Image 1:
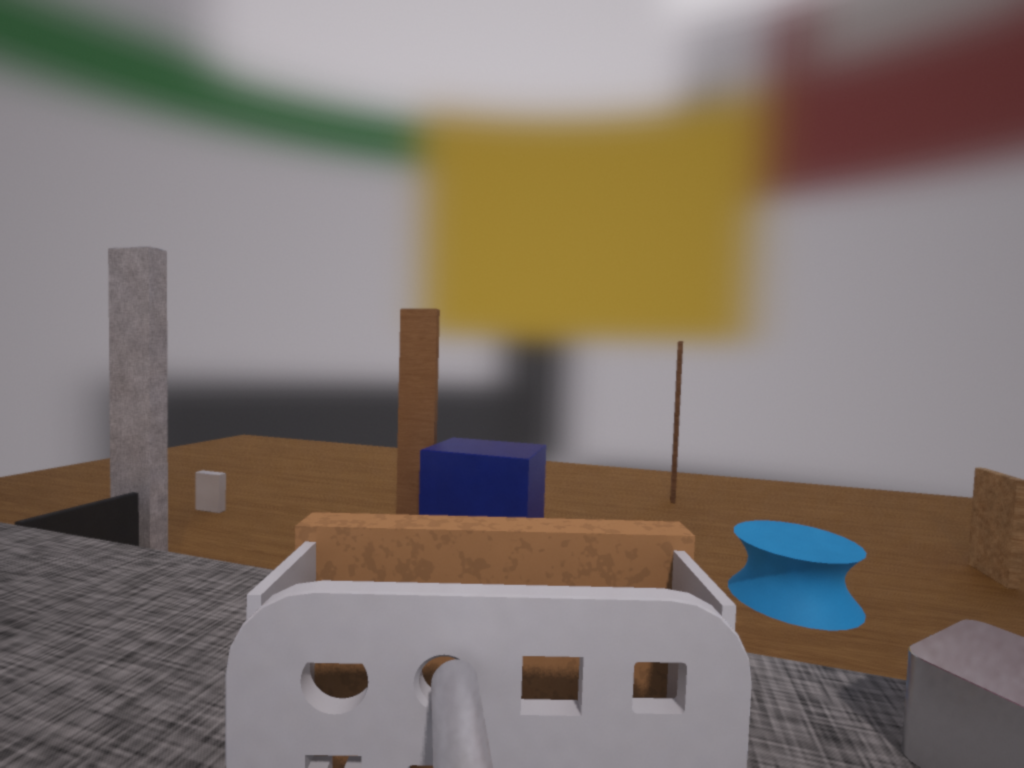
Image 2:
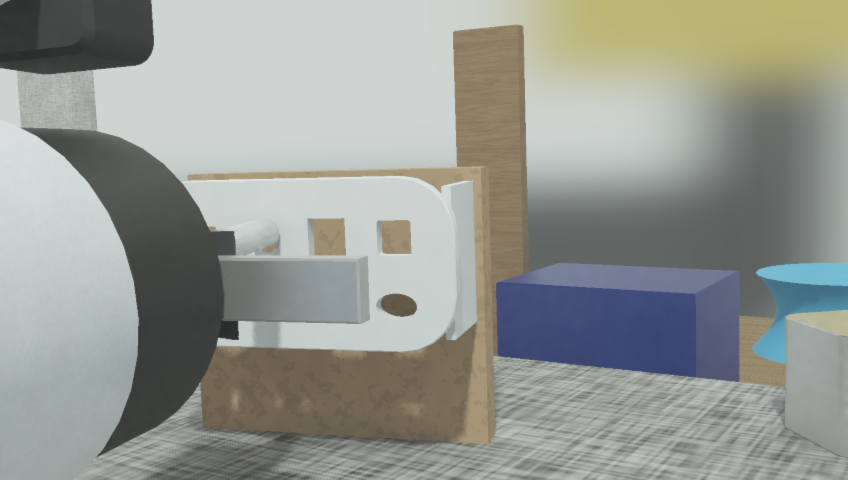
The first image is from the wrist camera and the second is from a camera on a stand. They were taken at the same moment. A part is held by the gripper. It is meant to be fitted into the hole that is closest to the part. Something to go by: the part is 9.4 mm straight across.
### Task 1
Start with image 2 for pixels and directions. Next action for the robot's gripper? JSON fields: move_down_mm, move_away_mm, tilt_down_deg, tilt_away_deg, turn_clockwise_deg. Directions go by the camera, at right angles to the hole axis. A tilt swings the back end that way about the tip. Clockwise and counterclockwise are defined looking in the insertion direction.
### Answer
{"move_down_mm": 1.6, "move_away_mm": 2.9, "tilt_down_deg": -1, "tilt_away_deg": 10, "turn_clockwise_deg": 0}
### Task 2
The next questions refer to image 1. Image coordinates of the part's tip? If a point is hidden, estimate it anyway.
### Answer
(454, 682)
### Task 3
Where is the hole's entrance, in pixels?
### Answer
(443, 683)
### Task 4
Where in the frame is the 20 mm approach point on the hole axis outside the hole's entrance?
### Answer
(428, 765)
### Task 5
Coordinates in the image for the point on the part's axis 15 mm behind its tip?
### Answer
(460, 739)
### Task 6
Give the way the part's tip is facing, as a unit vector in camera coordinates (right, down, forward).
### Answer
[-0.18, -0.04, 0.98]
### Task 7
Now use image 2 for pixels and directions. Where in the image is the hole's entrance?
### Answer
(262, 238)
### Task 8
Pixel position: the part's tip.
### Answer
(265, 232)
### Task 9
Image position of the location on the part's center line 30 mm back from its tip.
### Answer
(236, 241)
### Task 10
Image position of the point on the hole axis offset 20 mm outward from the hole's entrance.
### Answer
(233, 245)
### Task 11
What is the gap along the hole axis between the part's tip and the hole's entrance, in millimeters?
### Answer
2 mm
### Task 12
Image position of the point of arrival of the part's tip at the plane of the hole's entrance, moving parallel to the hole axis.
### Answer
(268, 231)
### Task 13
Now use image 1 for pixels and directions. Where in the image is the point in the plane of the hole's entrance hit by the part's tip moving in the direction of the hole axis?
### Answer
(455, 674)
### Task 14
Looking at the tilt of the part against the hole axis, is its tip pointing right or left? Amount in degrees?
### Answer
Left, 9°
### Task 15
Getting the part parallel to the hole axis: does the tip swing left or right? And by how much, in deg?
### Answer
Right, 9°
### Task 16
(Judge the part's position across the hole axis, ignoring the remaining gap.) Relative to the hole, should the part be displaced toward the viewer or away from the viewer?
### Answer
Away from the viewer
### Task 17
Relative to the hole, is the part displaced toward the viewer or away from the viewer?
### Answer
Toward the viewer
